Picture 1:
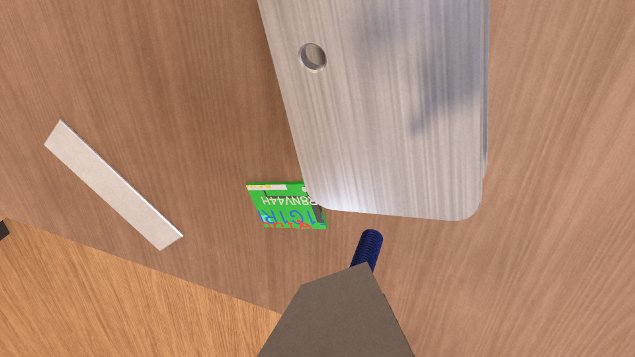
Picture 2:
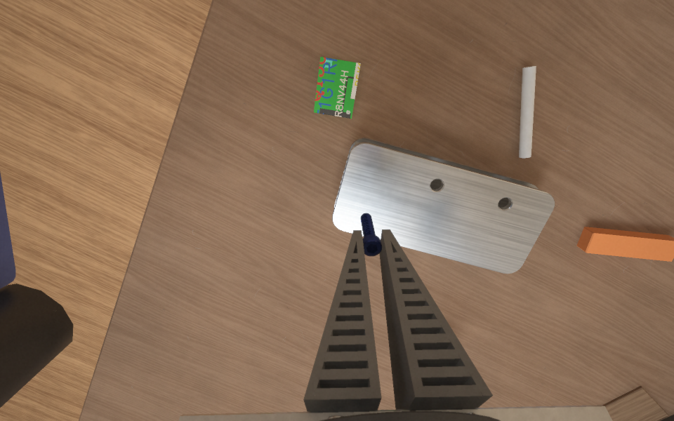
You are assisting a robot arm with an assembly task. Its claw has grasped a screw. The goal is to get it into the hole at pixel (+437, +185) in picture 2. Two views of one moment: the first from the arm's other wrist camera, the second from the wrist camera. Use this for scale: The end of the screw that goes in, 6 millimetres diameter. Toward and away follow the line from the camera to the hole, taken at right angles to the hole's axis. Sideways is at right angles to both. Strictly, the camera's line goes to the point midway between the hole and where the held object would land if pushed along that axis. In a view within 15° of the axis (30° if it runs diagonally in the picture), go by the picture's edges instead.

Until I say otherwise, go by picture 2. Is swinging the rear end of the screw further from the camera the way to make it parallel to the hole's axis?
No
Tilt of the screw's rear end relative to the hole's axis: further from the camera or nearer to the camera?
Further
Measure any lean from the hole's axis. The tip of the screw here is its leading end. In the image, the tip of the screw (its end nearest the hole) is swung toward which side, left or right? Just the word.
left
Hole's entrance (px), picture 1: (312, 58)
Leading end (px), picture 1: (372, 237)
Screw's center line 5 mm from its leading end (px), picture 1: (368, 249)
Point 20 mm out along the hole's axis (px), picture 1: (282, 89)
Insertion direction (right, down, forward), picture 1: [0.36, -0.58, 0.73]
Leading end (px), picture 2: (365, 217)
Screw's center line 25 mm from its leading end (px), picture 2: (370, 242)
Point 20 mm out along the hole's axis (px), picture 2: (445, 196)
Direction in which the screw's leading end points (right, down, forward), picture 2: [-0.01, -0.45, 0.89]
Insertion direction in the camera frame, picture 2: [0.06, -0.36, 0.93]
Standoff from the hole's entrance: 28 mm
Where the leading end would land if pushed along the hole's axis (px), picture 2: (364, 200)
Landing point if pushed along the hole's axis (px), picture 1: (397, 175)
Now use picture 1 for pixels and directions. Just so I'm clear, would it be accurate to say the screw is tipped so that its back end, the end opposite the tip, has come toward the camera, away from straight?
Yes
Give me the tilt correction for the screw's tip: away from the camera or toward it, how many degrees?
Toward the camera, 7°
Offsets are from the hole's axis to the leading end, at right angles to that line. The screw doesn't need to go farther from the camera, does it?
No, it doesn't.
